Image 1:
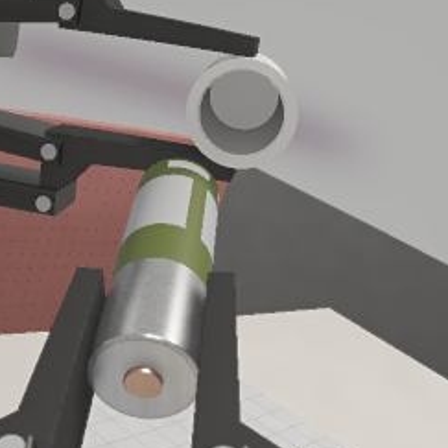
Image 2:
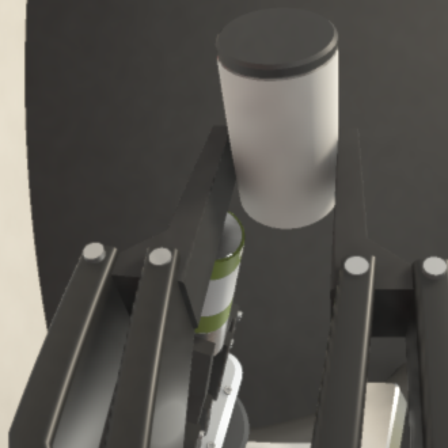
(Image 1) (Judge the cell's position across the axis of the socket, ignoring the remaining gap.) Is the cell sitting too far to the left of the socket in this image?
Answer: Yes

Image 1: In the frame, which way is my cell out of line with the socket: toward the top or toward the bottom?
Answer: bottom

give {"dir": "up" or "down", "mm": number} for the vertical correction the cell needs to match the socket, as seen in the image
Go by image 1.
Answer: {"dir": "up", "mm": 19.8}

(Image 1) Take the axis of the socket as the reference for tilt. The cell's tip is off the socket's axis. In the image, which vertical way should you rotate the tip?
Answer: Down

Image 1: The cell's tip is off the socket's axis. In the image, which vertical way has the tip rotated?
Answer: Up
